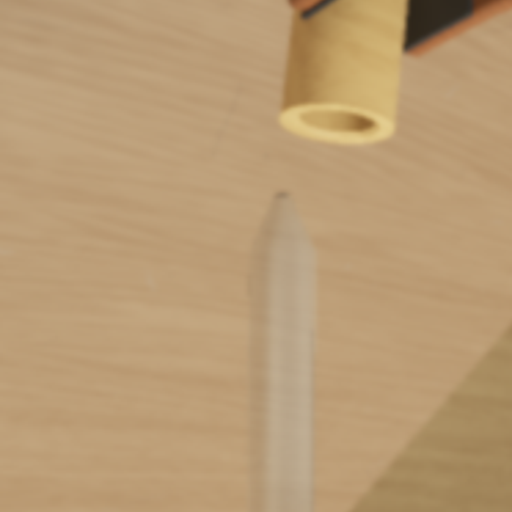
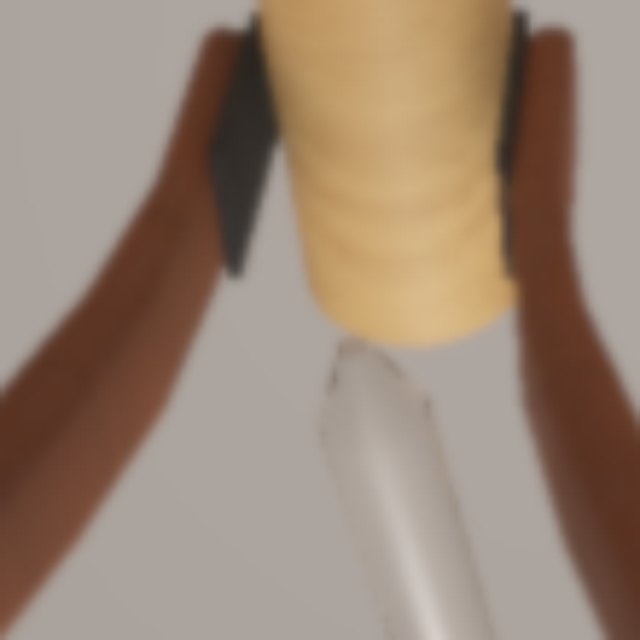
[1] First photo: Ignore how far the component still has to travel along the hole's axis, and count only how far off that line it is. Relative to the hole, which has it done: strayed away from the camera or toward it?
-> toward
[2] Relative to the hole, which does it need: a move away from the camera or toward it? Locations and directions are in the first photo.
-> away
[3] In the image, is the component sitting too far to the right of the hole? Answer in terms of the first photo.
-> No
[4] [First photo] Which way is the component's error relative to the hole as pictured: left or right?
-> Left
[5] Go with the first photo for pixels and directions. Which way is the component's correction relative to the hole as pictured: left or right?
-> Right
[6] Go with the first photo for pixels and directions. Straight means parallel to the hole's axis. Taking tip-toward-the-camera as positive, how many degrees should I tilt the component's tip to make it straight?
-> -2 degrees
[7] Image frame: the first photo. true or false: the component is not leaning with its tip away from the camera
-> true
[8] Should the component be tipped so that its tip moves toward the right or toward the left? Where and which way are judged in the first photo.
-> Its tip should move toward the right.
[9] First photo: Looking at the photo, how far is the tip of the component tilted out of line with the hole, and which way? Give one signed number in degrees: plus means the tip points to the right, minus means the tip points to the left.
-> -5°
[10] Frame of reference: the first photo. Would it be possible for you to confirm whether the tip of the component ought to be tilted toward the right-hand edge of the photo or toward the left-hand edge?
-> It ought to be tilted toward the right-hand edge.
